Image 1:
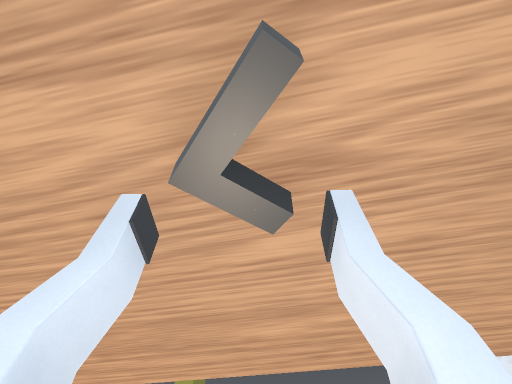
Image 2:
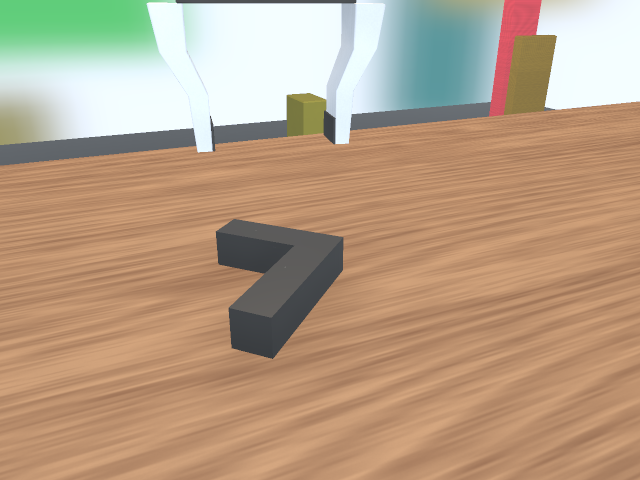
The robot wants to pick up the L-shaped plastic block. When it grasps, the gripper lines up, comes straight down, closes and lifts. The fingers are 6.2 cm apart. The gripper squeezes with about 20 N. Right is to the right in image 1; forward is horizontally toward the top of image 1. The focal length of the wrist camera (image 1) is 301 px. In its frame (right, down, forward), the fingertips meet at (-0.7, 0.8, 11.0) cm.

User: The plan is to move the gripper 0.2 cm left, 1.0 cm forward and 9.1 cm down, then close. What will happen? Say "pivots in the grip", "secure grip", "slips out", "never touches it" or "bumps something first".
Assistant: secure grip

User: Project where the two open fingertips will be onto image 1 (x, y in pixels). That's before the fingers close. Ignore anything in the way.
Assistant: (188, 96) and (295, 93)

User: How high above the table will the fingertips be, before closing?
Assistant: 1.5 cm
